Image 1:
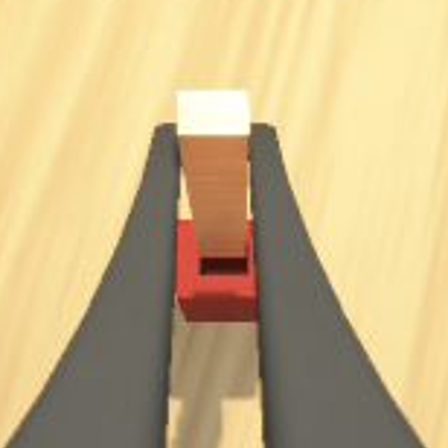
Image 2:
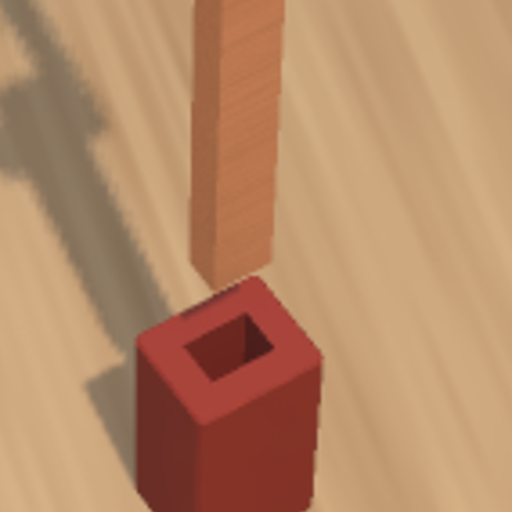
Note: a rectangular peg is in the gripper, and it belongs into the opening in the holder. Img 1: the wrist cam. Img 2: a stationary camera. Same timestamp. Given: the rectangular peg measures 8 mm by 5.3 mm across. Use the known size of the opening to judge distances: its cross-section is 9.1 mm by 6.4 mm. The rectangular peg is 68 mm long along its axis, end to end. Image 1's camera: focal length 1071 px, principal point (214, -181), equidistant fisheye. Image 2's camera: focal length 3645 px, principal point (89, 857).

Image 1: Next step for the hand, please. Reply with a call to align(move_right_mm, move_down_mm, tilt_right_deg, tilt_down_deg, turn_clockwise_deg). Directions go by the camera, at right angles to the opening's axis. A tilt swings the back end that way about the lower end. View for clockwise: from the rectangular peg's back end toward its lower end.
align(0.0, -0.5, 0, 0, 0)
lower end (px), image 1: (222, 242)
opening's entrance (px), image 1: (224, 258)
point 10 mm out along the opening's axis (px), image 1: (223, 247)
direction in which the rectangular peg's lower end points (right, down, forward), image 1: [0.02, 0.57, 0.82]
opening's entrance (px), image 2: (229, 347)
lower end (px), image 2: (230, 262)
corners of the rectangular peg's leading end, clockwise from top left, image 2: (189, 261), (246, 231), (271, 262), (214, 293)
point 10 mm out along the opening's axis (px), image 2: (231, 296)
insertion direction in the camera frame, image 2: [0.01, 0.47, 0.88]
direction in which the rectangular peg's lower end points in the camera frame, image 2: [0.01, 0.47, 0.88]
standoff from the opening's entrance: 16 mm
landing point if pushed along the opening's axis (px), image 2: (227, 344)
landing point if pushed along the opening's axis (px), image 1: (224, 260)
